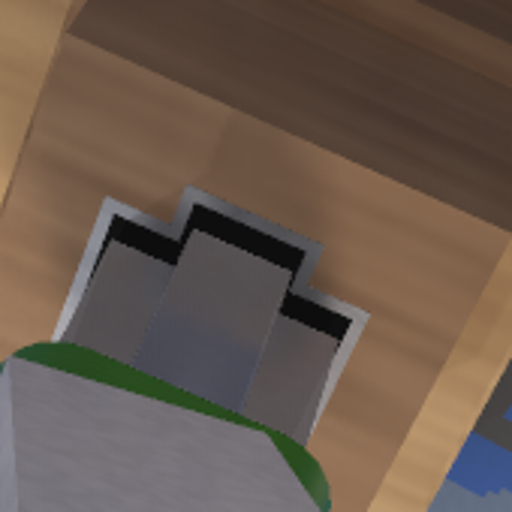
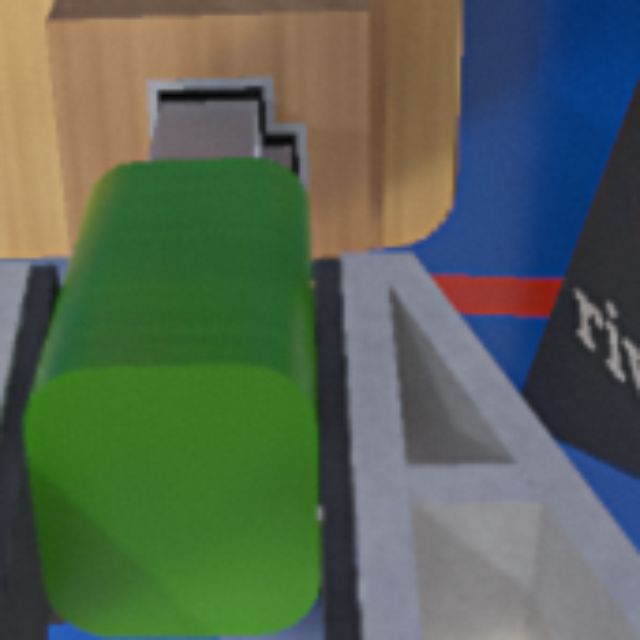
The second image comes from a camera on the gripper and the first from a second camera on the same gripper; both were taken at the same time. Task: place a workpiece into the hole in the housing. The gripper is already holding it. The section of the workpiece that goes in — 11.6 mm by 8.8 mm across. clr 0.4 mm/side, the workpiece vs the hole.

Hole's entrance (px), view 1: (206, 329)
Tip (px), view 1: (202, 344)
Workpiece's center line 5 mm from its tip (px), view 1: (181, 395)
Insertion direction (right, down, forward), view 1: [0.21, -0.62, 0.75]
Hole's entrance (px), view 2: (215, 173)
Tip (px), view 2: (213, 182)
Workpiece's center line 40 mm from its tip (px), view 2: (177, 497)
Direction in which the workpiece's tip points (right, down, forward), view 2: [0.01, -0.52, 0.86]
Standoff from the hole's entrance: 1.4 mm
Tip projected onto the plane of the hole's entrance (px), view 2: (214, 174)
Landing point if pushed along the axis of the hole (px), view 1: (207, 331)

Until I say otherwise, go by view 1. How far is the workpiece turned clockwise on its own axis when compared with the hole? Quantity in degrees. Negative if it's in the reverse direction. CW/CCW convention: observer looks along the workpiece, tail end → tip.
0

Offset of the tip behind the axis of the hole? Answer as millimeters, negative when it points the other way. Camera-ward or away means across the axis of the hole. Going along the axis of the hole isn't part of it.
0.1

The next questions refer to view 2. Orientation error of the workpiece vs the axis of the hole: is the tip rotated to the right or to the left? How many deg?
0 degrees
